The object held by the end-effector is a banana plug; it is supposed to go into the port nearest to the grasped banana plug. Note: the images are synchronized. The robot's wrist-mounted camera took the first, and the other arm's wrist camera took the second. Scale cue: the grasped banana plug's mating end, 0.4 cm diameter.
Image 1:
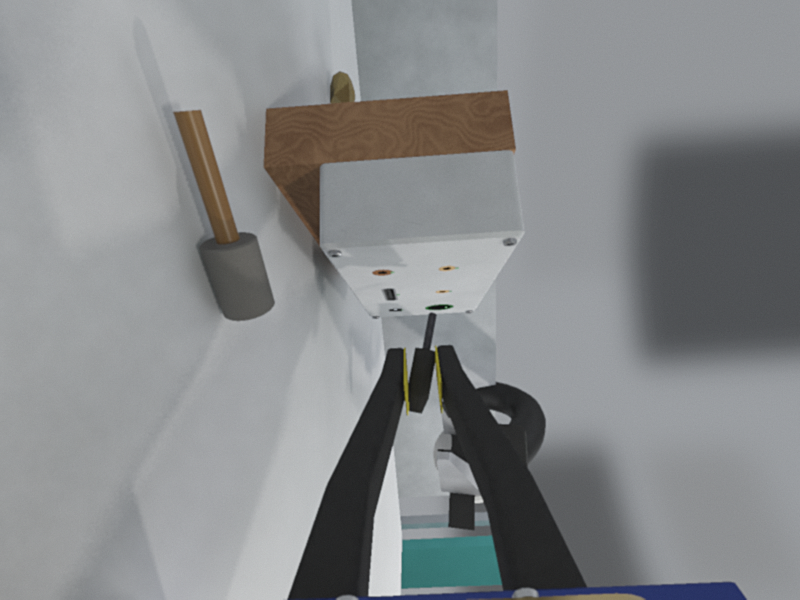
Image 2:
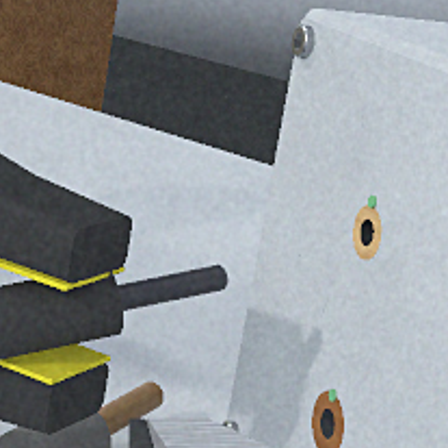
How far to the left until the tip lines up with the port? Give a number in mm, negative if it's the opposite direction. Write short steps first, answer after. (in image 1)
Tip at (433, 313), port at (446, 268)
Gap along the axis ≈ 22.1 mm
Pushed straight in, it lands at (429, 269)
Its miss has a component of 17.0 px to the left
Scale that way ≈ 2.04 px/mm
Offset = 17.0 / 2.04 = 8.3 mm
=> -8.3
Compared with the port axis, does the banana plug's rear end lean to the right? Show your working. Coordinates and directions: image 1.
Tip at (433, 313)
30 mm back along its center line: (421, 375)
If it were straight, that would be at (437, 377)
The difference has a component of 16.2 px to the left
At about 2.18 px/mm, that's 16.2 / 2.18 = 7.4 mm
Its rear end leans asin(7.4 / 30) = 14° that way, so its tip points to the right
=> No
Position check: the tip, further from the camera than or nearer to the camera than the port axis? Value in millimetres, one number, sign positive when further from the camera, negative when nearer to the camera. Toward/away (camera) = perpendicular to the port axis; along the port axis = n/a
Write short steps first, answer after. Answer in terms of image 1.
Image 1: tip at (433, 313), port at (446, 268)
Image 2: tip at (224, 276), port at (367, 232)
Let g be the gap along the axis, d the offset away from image 1's camera, and s the offset to the right in image 1
s ≈ -8.3 mm
In image 1 it looks 20.5 mm out along the axis: 0.95 g + 0.31 d + 0.01 s = 20.5
In image 2 it looks 20.7 mm out along the axis: 0.87 g - 0.49 d - 0.1 s = 20.7
Solving: g = 22.1 mm, d = -1.3 mm
=> -1.3
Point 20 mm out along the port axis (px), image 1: (450, 308)
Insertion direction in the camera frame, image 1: [-0.05, -0.97, 0.24]
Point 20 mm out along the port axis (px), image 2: (249, 225)
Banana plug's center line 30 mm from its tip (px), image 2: (34, 315)
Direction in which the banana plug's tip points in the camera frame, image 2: [0.96, -0.18, 0.22]
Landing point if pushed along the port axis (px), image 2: (353, 282)
